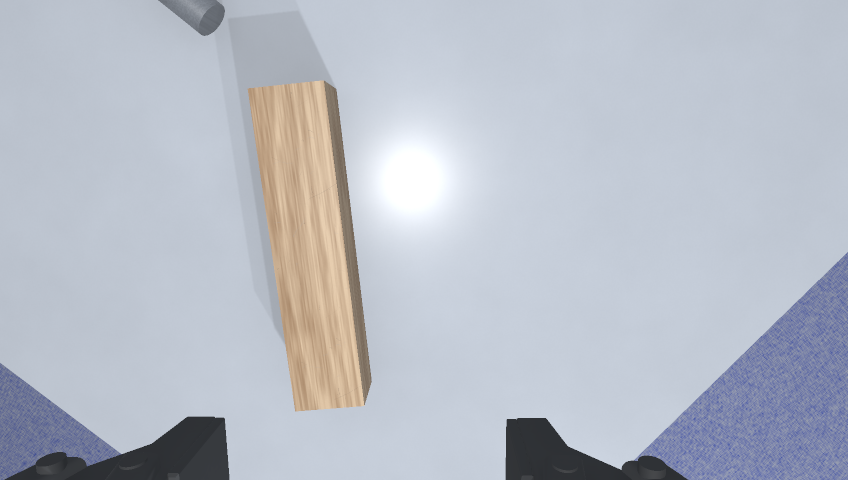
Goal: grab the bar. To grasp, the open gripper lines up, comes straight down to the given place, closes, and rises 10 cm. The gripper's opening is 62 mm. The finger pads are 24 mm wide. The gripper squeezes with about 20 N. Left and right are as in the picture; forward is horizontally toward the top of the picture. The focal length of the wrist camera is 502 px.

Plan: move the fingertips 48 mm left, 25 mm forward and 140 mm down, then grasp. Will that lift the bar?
Yes

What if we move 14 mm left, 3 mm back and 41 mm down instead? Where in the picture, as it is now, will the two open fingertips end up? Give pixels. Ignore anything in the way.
[239, 394] and [440, 394]

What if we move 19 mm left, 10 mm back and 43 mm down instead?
[228, 410] and [424, 410]
